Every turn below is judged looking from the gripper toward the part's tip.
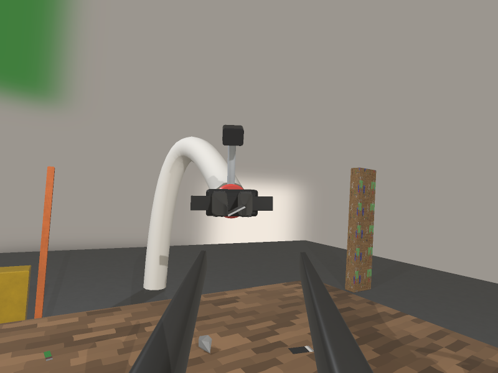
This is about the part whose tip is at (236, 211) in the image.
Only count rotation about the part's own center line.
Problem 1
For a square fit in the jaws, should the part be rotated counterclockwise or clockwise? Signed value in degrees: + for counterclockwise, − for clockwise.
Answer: 28
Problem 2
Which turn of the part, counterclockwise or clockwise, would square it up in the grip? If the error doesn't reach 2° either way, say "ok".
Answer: Counterclockwise
